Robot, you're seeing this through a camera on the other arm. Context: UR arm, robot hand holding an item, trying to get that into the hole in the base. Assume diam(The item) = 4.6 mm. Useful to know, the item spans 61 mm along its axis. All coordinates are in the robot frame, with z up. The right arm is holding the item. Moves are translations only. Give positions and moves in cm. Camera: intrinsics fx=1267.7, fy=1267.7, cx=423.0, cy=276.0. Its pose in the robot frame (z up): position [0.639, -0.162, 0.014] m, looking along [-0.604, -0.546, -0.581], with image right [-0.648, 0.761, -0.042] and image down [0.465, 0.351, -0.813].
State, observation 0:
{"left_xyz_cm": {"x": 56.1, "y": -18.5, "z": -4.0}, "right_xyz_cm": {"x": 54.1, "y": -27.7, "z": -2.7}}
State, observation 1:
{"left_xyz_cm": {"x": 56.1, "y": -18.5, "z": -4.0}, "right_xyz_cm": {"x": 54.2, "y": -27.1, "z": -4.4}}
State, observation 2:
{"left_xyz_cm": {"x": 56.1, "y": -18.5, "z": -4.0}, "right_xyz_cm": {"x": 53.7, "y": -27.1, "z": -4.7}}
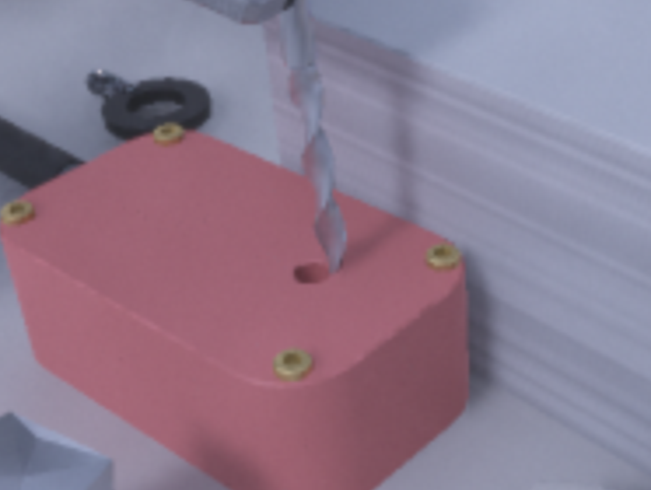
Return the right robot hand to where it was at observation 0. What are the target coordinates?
{"x": 54.1, "y": -27.7, "z": -2.7}

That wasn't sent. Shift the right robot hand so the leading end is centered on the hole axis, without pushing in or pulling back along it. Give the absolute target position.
{"x": 54.0, "y": -27.3, "z": -4.7}
